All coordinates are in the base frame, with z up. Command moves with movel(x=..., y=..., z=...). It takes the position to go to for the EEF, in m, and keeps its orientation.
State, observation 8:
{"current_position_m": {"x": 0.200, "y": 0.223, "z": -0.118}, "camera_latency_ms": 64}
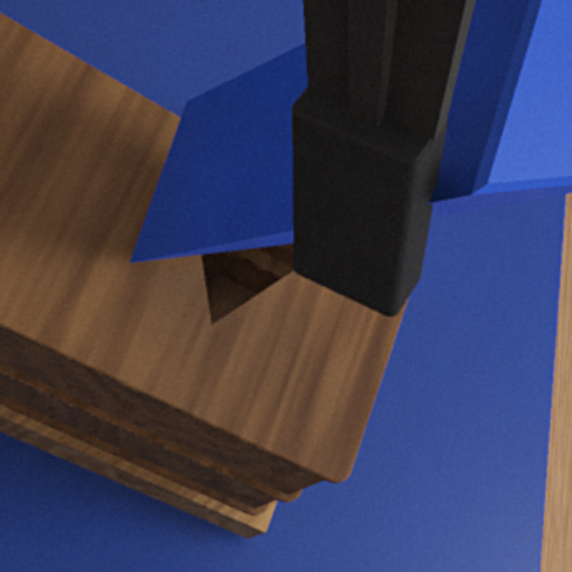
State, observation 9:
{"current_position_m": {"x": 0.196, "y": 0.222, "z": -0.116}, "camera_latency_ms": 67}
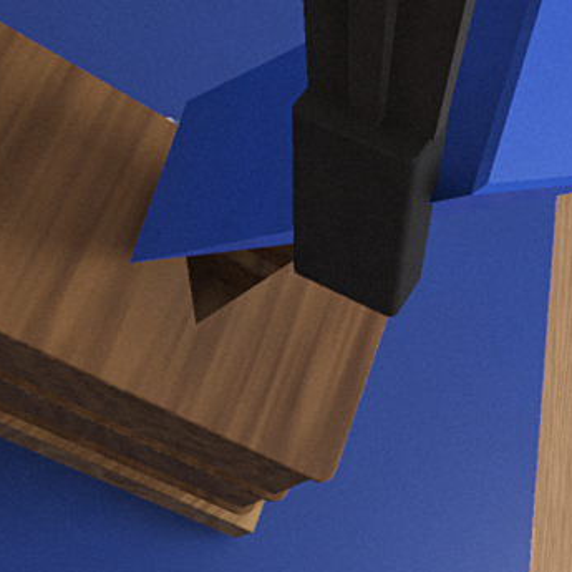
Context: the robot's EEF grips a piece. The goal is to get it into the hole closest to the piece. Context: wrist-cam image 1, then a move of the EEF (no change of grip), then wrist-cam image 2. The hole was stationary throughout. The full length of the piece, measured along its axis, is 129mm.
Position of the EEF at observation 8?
{"x": 0.200, "y": 0.223, "z": -0.118}

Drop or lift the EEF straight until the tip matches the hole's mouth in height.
movel(x=0.196, y=0.222, z=-0.122)
